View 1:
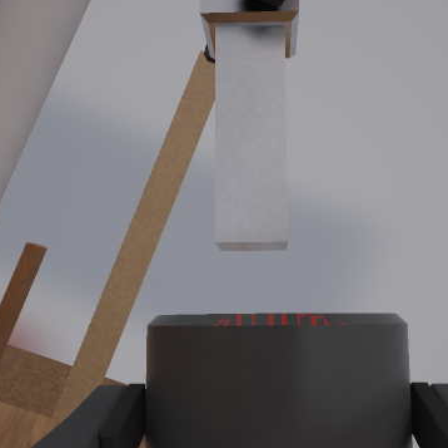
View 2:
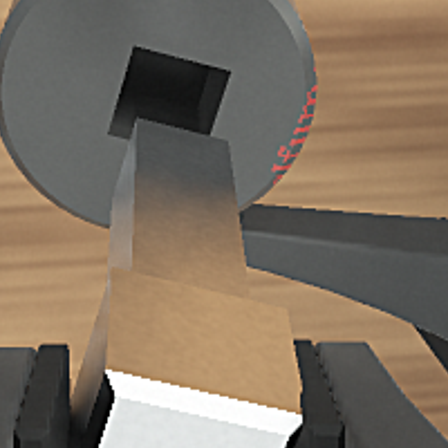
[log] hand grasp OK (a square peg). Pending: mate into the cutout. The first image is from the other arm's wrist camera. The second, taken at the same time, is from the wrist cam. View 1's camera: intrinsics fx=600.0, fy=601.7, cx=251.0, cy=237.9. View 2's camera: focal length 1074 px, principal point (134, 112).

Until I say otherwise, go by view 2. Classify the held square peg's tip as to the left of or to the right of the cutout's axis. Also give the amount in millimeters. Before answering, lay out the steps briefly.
Tip at (169, 169), cutout at (168, 103)
Gap along the axis ≈ 9.3 mm
Pushed straight in, it lands at (168, 130)
Its miss has a component of 1.2 px to the left
Scale that way ≈ 9.13 px/mm
Offset = 1.2 / 9.13 = 0.1 mm
Answer: 0.1 mm left

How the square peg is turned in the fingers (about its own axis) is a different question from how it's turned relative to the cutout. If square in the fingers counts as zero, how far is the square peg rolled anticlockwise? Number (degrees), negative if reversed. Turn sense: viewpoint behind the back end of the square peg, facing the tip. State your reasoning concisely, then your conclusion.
Across its tip, its midline runs from (124, 158) to (214, 181)
Square in the fingers, that would run from (122, 170) to (216, 168)
So it's rolled about 17° clockwise
Answer: -17

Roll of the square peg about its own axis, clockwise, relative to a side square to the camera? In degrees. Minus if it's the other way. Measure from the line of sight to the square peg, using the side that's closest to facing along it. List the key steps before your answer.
Across its tip, its midline runs from (124, 158) to (214, 181)
Square to the camera, that would run from (122, 171) to (216, 168)
So it's rolled about 18° clockwise
Answer: 18

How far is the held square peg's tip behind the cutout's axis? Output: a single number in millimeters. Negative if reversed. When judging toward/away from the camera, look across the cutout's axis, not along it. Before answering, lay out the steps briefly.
View 2: tip at (169, 169), cutout at (168, 103)
View 1: tip at (252, 246), cutout at (276, 314)
Let g be the gap along the axis, d the offset away from view 2's camera, and s the offset to the right in view 2
s ≈ -0.1 mm
In view 2 it looks 6.8 mm out along the axis: 0.41 g + 0.91 d = 6.8
In view 1 it looks 9.4 mm out along the axis: 1.0 g + 0.01 s = 9.4
Solving: g = 9.4 mm, d = 3.2 mm
Answer: 3.2

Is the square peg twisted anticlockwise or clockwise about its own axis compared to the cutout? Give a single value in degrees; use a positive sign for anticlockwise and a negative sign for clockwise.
0

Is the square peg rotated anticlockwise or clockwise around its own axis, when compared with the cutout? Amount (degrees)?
0 degrees
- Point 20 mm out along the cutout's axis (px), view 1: (274, 172)
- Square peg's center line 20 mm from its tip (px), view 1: (251, 107)
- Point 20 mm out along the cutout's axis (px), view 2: (171, 192)
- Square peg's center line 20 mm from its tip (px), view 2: (172, 278)
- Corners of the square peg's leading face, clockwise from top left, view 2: (136, 117), (228, 140), (200, 220), (112, 198)
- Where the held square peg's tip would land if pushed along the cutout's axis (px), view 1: (253, 314)

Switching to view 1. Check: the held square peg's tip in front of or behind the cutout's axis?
In front

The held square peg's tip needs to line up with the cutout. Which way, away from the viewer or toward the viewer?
Away
